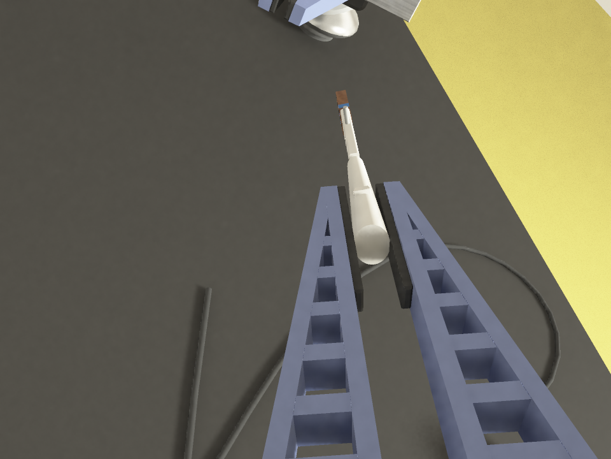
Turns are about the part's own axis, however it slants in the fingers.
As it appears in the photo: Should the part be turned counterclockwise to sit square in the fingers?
No

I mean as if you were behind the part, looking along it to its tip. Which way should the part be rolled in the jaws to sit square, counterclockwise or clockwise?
Clockwise

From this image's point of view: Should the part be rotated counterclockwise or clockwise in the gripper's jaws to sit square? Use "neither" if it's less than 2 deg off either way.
Clockwise
